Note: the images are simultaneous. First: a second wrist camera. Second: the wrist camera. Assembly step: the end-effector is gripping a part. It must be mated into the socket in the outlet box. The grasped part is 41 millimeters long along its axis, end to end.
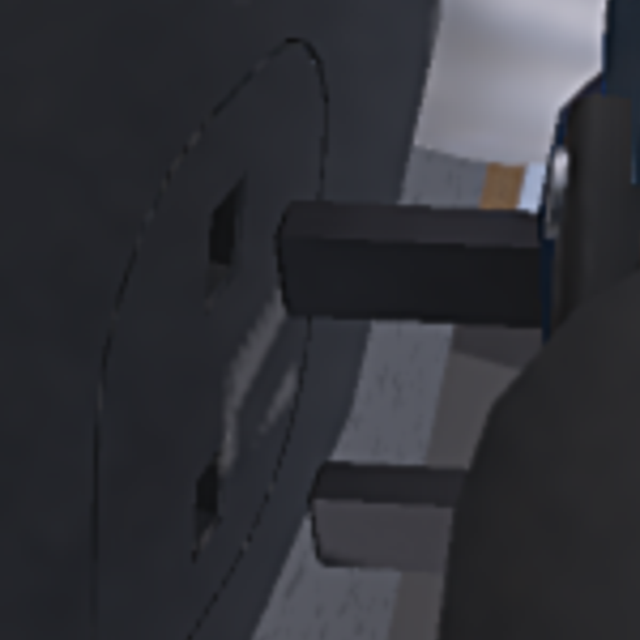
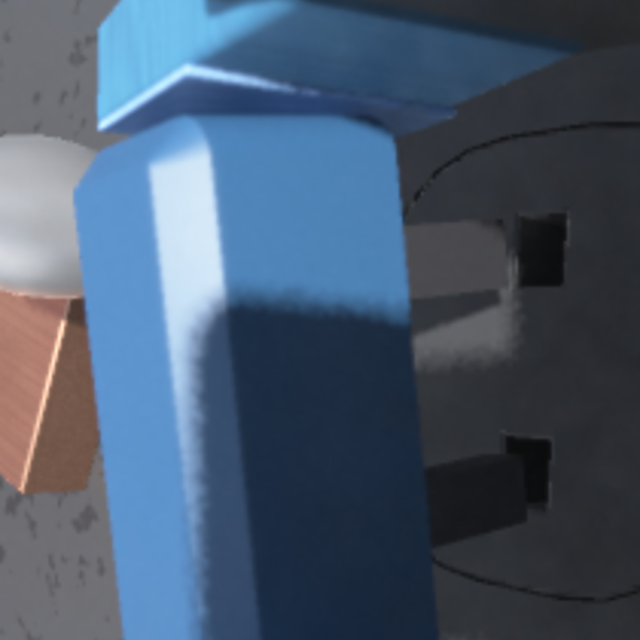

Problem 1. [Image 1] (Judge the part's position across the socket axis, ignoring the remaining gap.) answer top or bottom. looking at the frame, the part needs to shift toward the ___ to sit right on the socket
bottom

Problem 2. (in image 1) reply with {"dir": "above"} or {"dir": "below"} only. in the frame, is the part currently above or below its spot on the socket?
{"dir": "above"}

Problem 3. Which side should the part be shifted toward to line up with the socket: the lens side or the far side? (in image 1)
the far side

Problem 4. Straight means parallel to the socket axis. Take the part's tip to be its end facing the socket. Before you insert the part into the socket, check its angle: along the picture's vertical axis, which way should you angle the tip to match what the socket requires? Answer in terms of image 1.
Up

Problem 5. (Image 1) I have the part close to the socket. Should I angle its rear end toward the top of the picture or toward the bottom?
Bottom

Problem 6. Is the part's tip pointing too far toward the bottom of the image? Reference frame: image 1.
Yes
